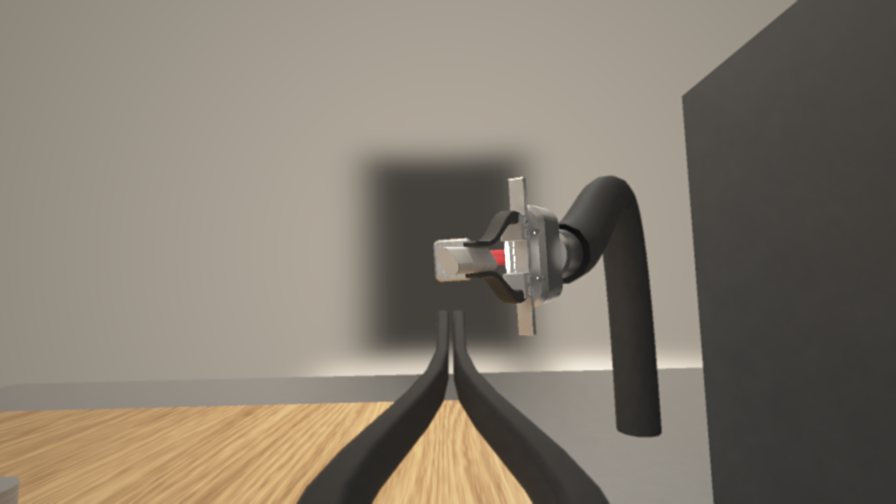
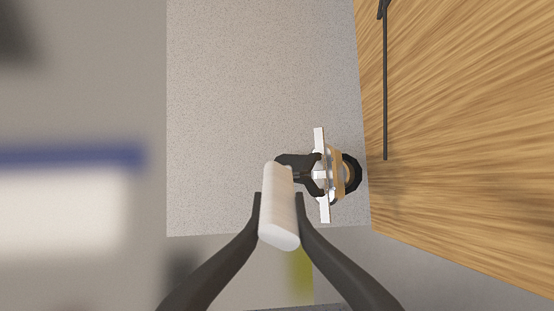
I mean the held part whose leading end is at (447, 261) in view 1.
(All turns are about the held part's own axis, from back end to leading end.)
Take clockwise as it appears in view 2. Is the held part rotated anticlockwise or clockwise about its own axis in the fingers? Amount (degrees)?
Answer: 32° clockwise
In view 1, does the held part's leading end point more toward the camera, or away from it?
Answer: toward
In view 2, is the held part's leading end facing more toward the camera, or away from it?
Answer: away
